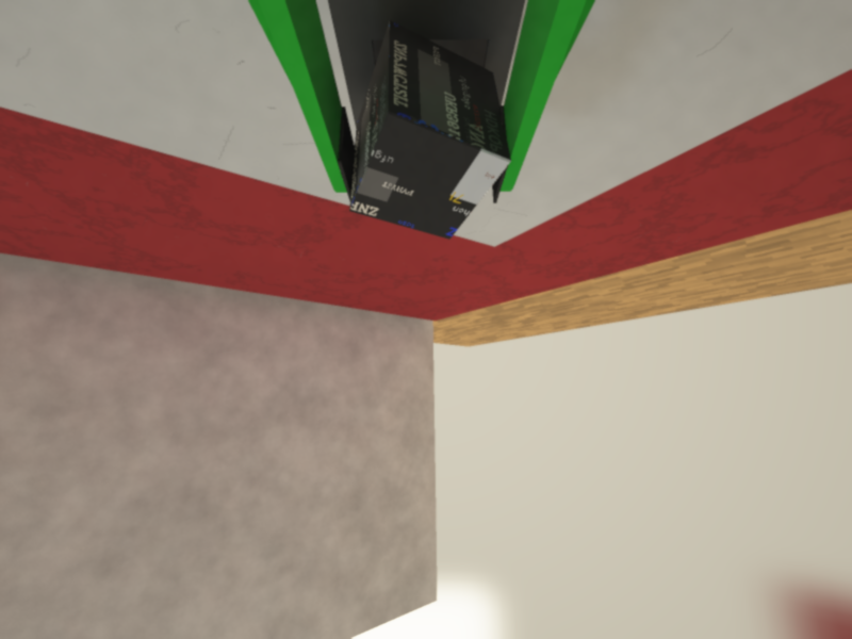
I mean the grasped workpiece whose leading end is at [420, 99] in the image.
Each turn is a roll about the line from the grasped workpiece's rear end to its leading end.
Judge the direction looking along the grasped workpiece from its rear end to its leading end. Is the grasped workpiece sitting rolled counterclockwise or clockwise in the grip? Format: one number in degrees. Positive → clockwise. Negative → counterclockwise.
25
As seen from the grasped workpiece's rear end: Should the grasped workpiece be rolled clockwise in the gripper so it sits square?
No
